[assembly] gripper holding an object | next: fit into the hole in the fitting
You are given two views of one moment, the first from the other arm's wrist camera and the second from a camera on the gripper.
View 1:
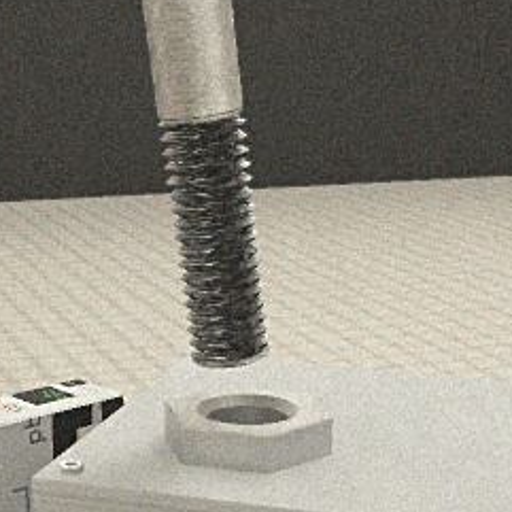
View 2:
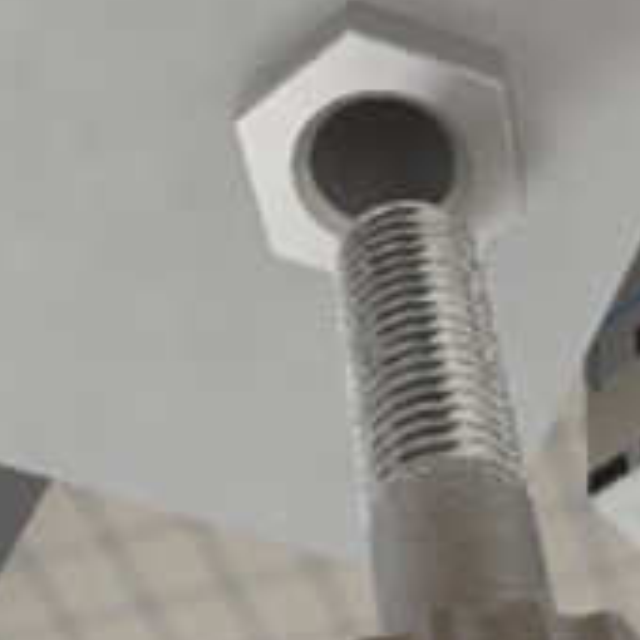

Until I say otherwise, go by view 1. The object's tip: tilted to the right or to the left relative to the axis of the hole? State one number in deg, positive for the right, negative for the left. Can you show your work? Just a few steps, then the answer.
Tip at (231, 356)
50 mm back along its center line: (197, 90)
If it were straight, that would be at (235, 87)
The difference has a component of 37.3 px to the left
At about 5.53 px/mm, that's 37.3 / 5.53 = 6.7 mm
Its tail end leans asin(6.7 / 50) = 8° that way, so its tip points to the right
So: 8
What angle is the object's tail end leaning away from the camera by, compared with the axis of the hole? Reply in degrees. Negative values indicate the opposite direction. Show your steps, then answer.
If it were straight, the object would be seen about 75° from end-on
It's seen about 74° from end-on
Its tail end leans 75 - 74 = 1° nearer to the camera, so its tip points further from the camera
So: -1
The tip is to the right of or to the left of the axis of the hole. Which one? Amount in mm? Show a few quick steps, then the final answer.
Tip at (231, 356), hole at (247, 408)
Gap along the axis ≈ 8.9 mm
Pushed straight in, it lands at (230, 400)
Its miss has a component of 17.0 px to the left
Scale that way ≈ 5.09 px/mm
Offset = 17.0 / 5.09 = 3.3 mm
So: Left, 3.3 mm
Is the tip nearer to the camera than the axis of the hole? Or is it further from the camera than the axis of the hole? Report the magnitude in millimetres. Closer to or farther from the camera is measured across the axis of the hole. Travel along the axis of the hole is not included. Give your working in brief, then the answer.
View 1: tip at (231, 356), hole at (247, 408)
View 2: tip at (406, 260), hole at (382, 172)
Let g be the gap along the axis, d the offset away from view 1's camera, and s the offset to the right in view 1
s ≈ -3.3 mm
In view 1 it looks 10.1 mm out along the axis: 0.96 g + 0.3 d = 10.1
In view 2 it looks 9.0 mm out along the axis: 0.51 g + 0.86 d + 0.05 s = 9.0
Solving: g = 8.8 mm, d = 5.4 mm
So: Further, 5.4 mm
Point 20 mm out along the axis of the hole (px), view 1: (249, 307)
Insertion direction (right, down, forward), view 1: [0.00, 0.91, 0.40]
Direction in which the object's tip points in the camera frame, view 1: [0.13, 0.90, 0.42]
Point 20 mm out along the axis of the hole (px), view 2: (371, 273)
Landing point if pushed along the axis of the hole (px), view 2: (410, 216)
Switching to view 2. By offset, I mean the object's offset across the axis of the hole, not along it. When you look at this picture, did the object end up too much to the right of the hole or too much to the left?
right
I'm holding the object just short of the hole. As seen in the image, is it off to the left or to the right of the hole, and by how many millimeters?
To the right, 3.6 mm
